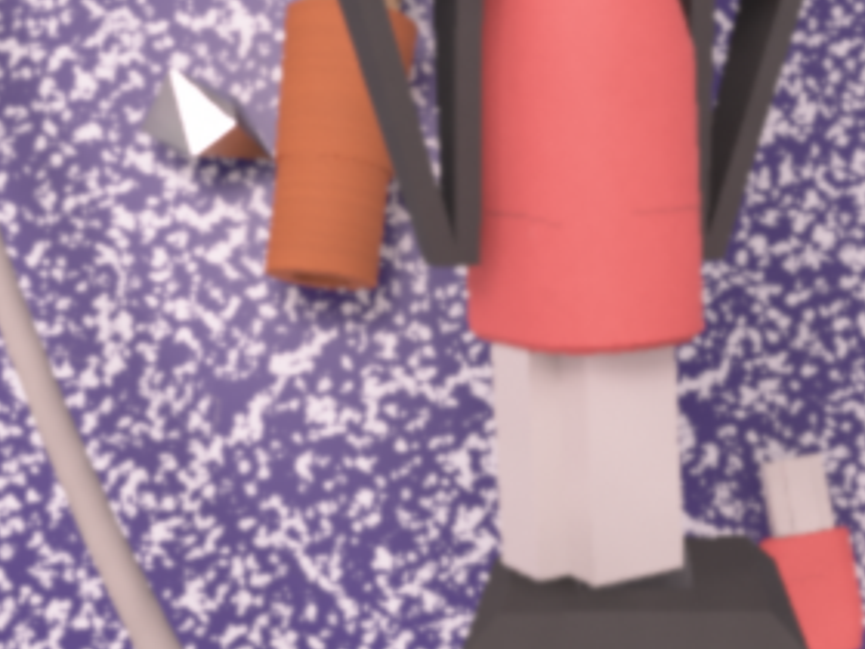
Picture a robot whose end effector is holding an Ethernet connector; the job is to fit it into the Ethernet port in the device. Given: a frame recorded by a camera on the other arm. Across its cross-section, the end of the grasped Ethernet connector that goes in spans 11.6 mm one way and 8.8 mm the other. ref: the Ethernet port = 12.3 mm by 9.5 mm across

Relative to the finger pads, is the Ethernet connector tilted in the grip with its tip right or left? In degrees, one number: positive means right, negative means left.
3
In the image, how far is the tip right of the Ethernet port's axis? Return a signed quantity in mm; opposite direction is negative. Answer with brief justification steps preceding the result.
Tip at (593, 559), Ethernet port at (635, 565)
Gap along the axis ≈ 0.9 mm
Pushed straight in, it lands at (593, 572)
Its miss has a component of 42.2 px left
Scale that way ≈ 14.89 px/mm
Offset = 42.2 / 14.89 = 2.8 mm
Final answer: -2.8
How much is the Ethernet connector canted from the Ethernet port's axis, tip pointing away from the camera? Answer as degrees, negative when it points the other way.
3
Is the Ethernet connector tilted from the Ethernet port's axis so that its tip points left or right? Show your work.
Tip at (593, 559)
30 mm back along its center line: (572, 104)
If it were straight, that would be at (588, 104)
The difference has a component of 15.4 px left
At about 15.51 px/mm, that's 15.4 / 15.51 = 1.0 mm
Its rear end leans asin(1.0 / 30) = 2° that way, so its tip points right
Final answer: Right
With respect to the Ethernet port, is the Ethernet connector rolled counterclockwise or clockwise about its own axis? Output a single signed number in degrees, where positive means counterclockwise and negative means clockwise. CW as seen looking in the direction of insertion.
32
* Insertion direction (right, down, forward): [0.01, 1.00, 0.08]
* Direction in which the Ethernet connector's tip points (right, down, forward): [0.04, 0.99, 0.13]
